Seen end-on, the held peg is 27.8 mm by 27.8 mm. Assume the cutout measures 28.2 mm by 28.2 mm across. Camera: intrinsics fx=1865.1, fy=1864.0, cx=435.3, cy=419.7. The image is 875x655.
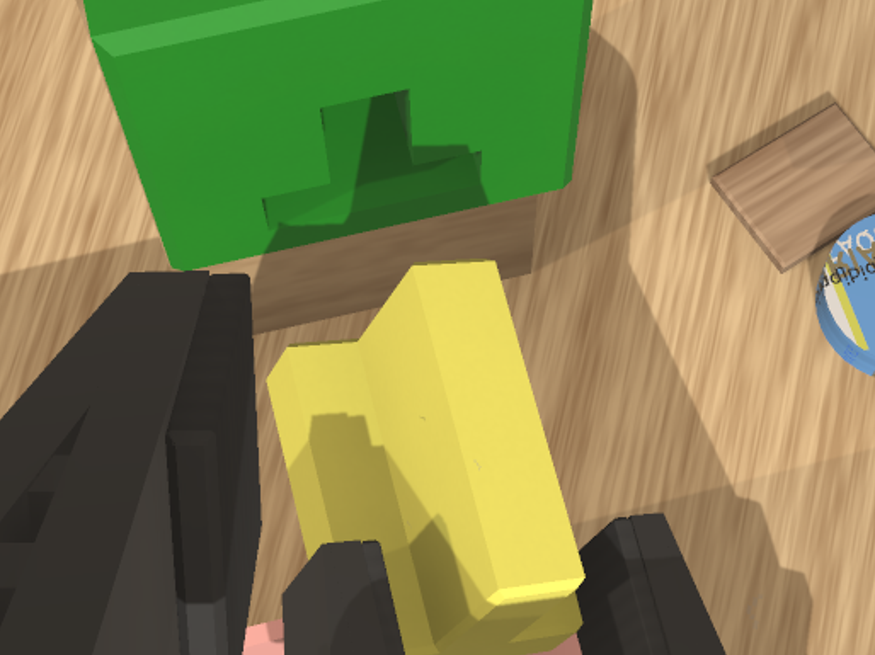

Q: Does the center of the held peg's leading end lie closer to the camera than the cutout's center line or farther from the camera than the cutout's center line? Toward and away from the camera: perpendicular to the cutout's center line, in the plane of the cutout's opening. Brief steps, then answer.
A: Leading end at (409, 313), cutout at (370, 156)
Gap along the axis ≈ 23.3 mm
Pushed straight in, it lands at (365, 140)
Its miss has a component of 16.3 px closer to the camera
Scale that way ≈ 3.91 px/mm
Offset = 16.3 / 3.91 = 4.2 mm
Answer: closer
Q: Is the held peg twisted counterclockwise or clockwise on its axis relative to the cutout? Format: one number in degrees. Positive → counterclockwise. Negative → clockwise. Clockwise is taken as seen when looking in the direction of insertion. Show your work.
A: Across its leading end, its midline runs from (304, 320) to (509, 306)
Matched to the cutout, that would run from (300, 338) to (518, 288)
So it's rolled about 22° clockwise
Answer: -22
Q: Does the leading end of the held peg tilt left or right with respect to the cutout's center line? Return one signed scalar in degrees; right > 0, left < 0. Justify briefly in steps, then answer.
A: Leading end at (409, 313)
30 mm back along its center line: (473, 554)
If it were straight, that would be at (470, 555)
The difference has a component of 3.0 px right
At about 9.01 px/mm, that's 3.0 / 9.01 = 0.3 mm
Its tail end leans asin(0.3 / 30) = 1° that way, so its leading end points left
Answer: -1
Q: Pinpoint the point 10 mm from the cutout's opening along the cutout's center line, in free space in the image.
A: (388, 227)
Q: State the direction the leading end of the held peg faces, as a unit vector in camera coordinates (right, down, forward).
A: [-0.24, -0.91, 0.33]
